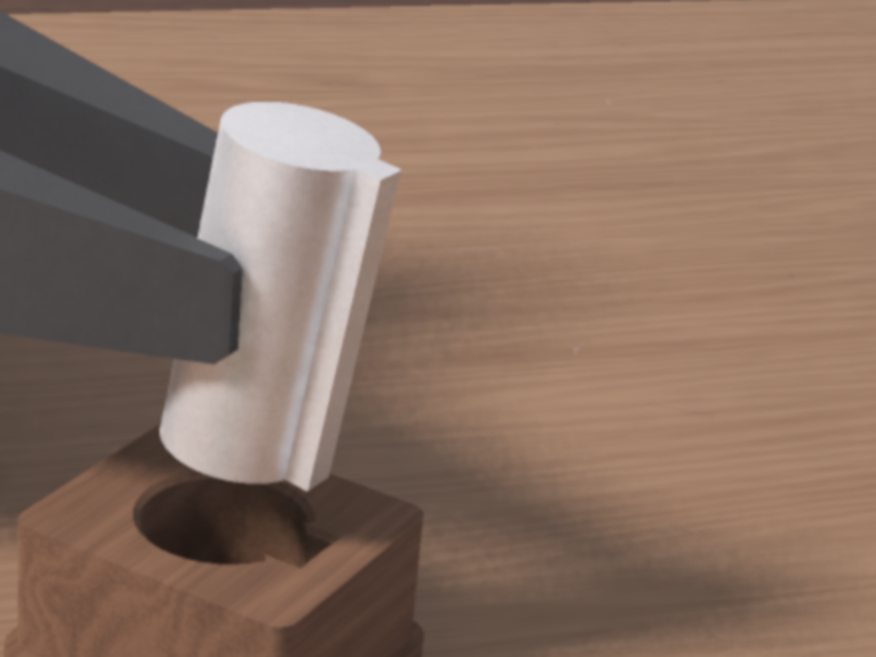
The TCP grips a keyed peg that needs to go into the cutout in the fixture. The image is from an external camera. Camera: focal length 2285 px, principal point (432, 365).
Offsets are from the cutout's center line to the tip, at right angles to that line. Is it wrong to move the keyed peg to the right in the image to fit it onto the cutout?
Yes

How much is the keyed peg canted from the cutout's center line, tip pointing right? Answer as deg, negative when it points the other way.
-7.8

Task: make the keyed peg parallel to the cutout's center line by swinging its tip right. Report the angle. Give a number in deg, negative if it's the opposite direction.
+7.8
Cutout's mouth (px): (224, 515)
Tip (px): (235, 442)
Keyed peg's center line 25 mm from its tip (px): (266, 294)
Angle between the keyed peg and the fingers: 96.8 deg
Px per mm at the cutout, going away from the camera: 3.4
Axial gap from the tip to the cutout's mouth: 12.9 mm
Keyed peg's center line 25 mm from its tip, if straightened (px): (243, 291)
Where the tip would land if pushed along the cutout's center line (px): (231, 516)
